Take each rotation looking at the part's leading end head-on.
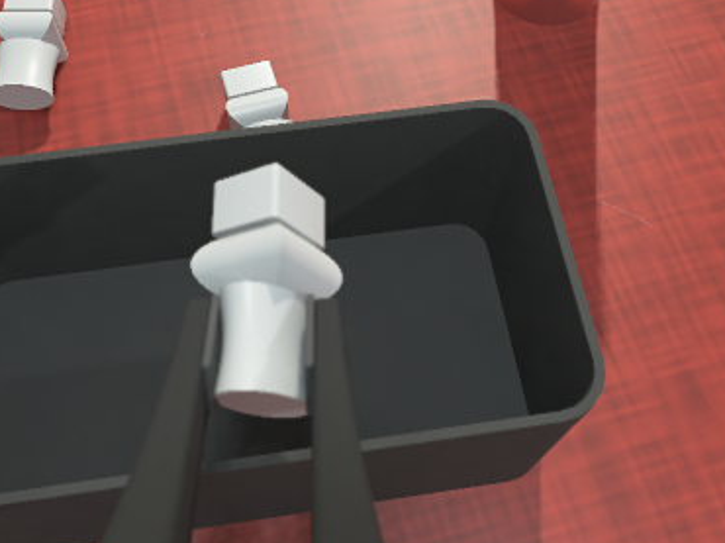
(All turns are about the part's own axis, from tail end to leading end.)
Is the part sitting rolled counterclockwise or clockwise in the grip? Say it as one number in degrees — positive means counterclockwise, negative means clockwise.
-31

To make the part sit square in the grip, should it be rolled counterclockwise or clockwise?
Counterclockwise
